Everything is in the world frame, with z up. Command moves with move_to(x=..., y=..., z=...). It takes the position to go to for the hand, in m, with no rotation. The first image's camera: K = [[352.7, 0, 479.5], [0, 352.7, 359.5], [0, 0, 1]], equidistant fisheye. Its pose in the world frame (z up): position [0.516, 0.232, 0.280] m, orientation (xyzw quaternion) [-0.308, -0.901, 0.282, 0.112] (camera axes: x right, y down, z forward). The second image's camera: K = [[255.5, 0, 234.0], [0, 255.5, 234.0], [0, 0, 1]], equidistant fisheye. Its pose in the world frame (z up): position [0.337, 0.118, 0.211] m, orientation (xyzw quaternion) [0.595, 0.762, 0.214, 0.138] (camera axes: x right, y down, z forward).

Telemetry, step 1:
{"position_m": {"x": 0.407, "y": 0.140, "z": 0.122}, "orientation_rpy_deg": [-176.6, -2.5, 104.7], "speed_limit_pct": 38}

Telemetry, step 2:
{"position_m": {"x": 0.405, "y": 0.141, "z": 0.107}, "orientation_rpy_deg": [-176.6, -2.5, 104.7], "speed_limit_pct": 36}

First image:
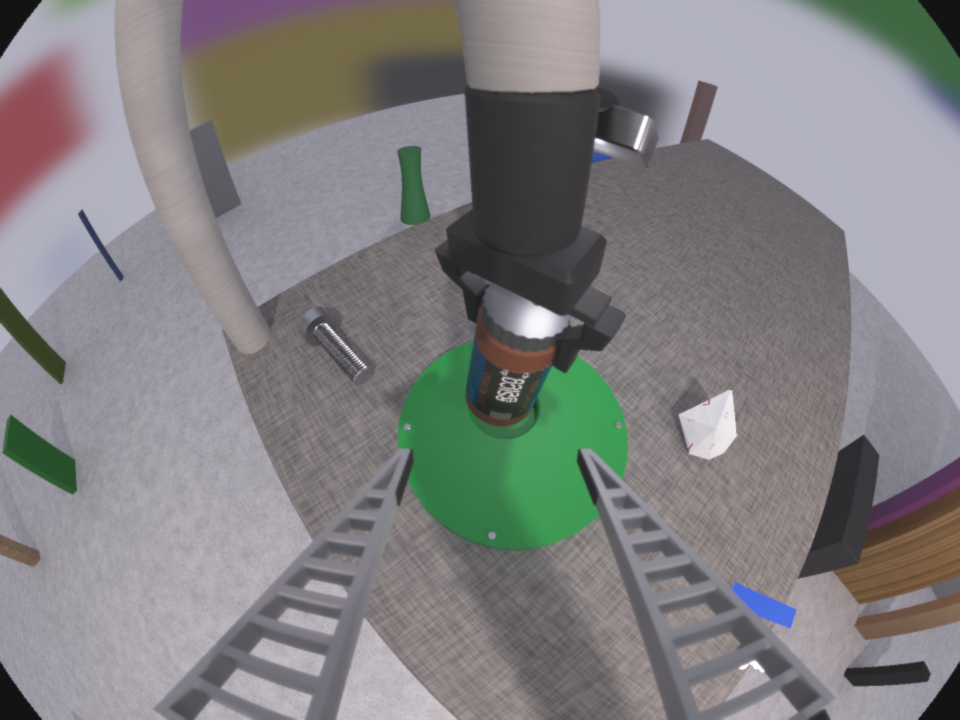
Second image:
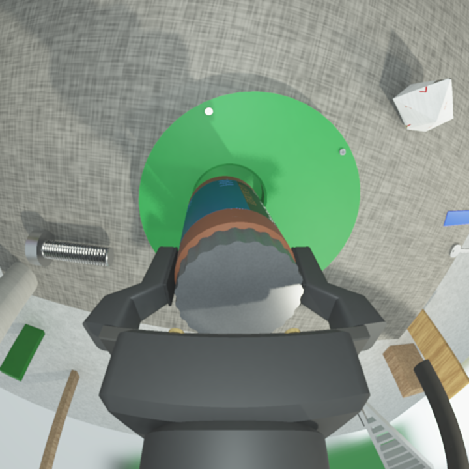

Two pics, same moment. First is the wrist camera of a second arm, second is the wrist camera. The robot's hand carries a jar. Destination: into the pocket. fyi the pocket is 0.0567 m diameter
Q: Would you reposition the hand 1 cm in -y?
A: move_to(x=0.405, y=0.131, z=0.107)
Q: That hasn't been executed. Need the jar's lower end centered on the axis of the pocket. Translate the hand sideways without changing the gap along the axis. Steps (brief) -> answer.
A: Now at {"x": 0.405, "y": 0.141, "z": 0.107}
Move by {"x": -0.004, "y": 0.004, "z": 0.000}
x: 0.405 - 0.004 = 0.401
y: 0.141 + 0.004 = 0.145
z: 0.107 + 0.000 = 0.107
=> move_to(x=0.401, y=0.145, z=0.107)
